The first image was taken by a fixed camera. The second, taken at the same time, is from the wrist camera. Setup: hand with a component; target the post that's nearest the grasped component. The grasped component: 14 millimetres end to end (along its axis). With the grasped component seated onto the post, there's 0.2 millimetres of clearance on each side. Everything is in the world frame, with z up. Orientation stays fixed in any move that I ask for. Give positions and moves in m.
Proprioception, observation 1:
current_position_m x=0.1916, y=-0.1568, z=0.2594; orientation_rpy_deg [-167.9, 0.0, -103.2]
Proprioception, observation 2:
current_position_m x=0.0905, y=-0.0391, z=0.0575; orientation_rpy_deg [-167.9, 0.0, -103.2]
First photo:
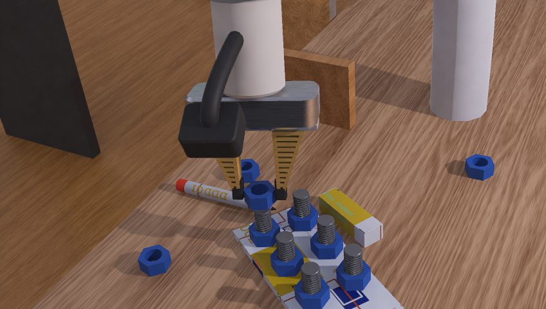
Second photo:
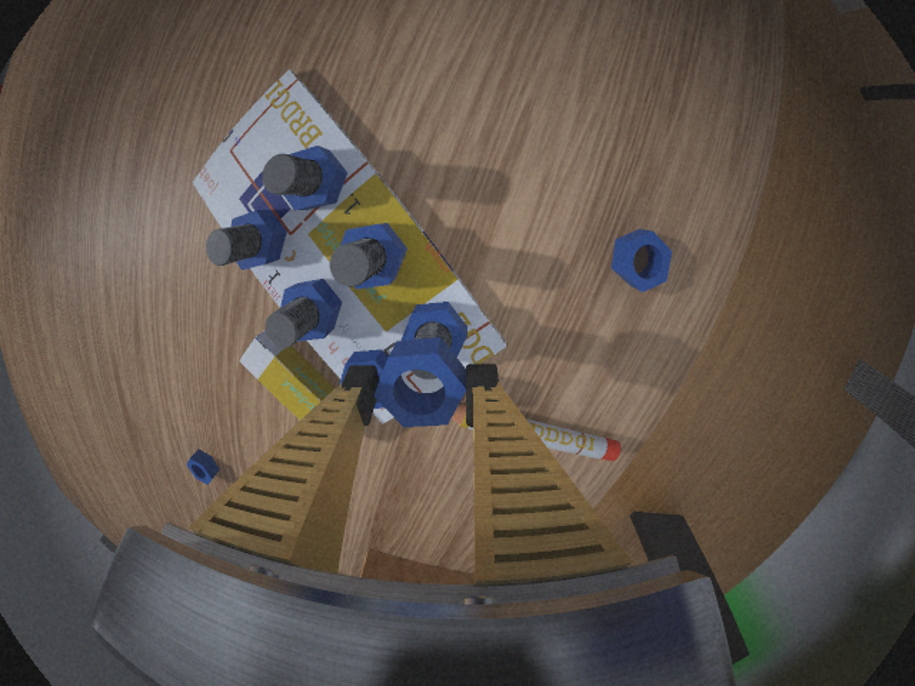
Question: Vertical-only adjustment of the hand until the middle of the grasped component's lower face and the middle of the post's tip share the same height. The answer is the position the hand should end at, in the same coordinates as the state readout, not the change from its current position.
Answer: x=0.0905, y=-0.0391, z=0.0487

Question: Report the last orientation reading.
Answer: [-167.9, 0.0, -103.2]
